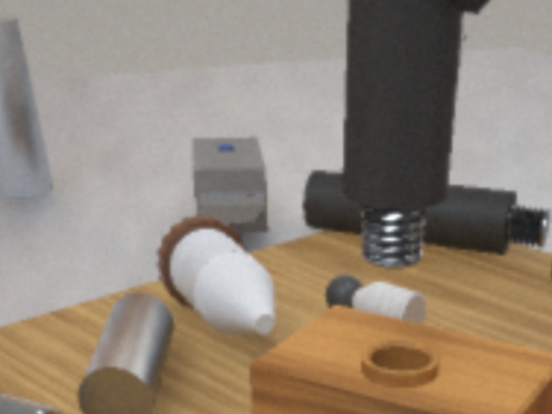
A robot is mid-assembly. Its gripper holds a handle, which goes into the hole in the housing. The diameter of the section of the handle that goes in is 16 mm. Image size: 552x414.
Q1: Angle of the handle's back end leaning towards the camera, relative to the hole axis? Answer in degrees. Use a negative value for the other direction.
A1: 1
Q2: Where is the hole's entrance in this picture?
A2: [400, 356]
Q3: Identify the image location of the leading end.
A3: [391, 258]
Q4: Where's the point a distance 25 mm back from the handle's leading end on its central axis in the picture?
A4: [397, 150]
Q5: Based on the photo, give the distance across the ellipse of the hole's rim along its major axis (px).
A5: 61
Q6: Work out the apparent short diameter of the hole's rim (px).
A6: 26
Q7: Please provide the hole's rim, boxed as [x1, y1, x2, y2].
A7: [370, 343, 431, 369]
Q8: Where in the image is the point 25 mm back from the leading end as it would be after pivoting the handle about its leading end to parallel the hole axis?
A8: [396, 150]
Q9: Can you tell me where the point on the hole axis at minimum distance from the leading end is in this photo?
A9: [406, 254]
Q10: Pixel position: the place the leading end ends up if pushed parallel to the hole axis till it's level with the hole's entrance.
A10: [385, 359]
